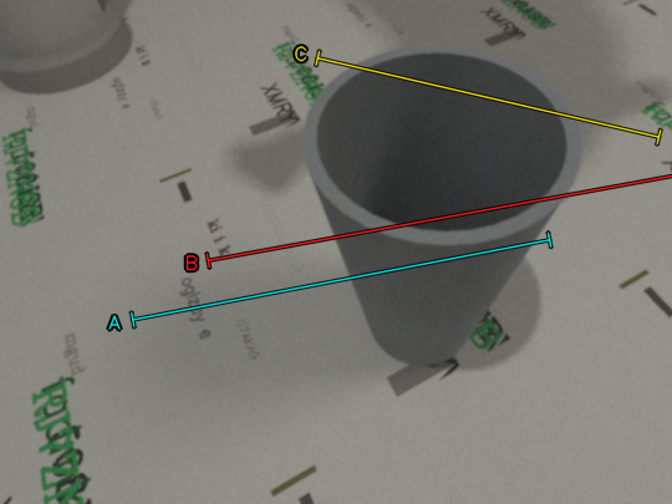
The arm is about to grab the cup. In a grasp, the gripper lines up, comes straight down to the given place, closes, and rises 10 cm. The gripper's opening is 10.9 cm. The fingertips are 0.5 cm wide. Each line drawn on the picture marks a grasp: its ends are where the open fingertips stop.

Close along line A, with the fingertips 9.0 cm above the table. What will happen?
A finger hits the cup on the way in.
